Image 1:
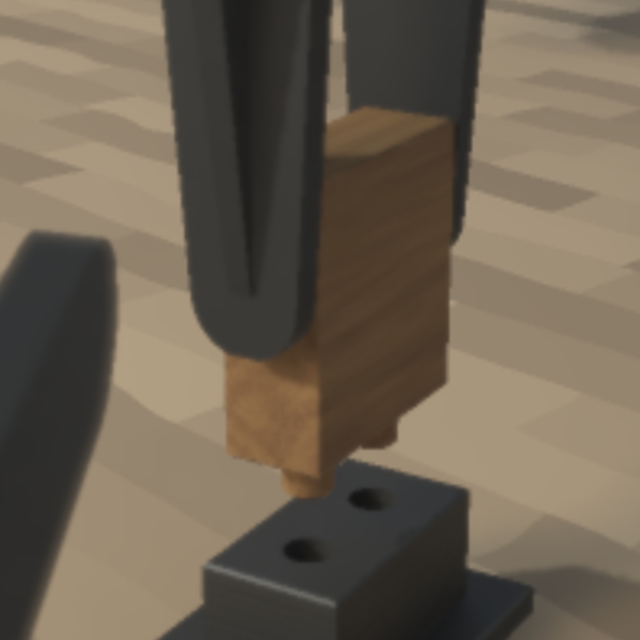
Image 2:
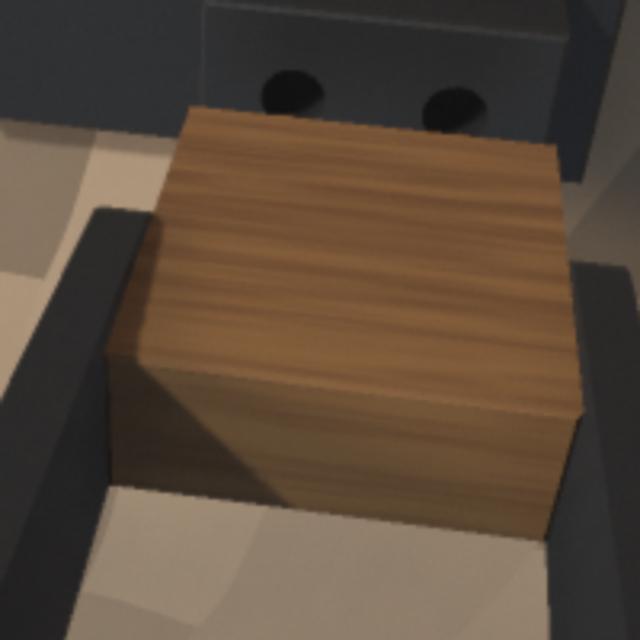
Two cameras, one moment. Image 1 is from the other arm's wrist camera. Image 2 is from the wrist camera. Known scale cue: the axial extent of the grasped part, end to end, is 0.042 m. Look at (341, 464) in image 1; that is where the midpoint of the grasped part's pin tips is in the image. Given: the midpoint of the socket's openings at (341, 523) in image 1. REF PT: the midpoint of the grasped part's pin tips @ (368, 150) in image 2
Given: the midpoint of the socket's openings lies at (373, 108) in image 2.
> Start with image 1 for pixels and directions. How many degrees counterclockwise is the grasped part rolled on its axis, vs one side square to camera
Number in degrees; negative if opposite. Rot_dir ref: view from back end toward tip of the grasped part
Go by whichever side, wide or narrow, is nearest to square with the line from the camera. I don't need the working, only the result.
-30
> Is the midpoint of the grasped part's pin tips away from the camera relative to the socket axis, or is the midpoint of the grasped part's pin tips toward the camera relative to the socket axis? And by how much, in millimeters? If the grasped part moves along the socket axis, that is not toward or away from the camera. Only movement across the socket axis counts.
0.0 mm
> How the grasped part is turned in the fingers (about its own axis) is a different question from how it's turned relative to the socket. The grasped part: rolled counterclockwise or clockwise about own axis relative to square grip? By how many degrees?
0°
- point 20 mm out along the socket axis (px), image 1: (342, 382)
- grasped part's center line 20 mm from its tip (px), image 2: (354, 270)
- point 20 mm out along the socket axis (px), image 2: (360, 215)
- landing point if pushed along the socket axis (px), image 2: (373, 108)
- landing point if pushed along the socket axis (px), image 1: (341, 523)
